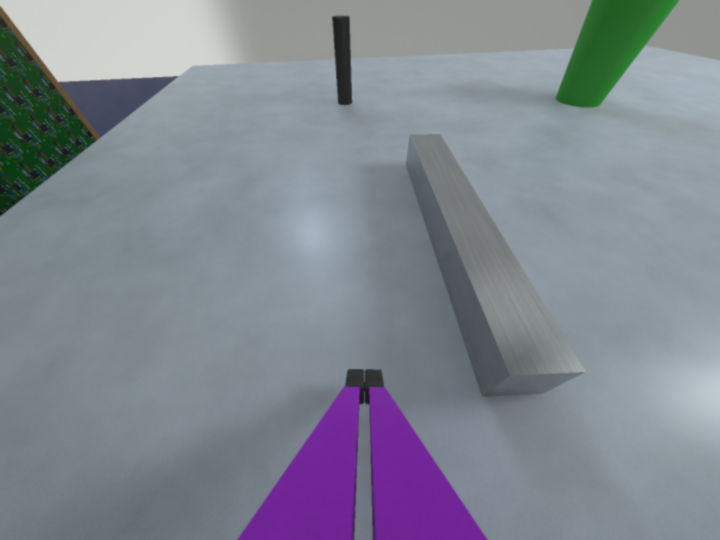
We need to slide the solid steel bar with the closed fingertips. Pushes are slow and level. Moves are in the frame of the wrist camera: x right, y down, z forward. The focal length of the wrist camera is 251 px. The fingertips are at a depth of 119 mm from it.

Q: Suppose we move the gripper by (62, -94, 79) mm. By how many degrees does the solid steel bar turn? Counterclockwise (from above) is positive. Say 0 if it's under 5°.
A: 0
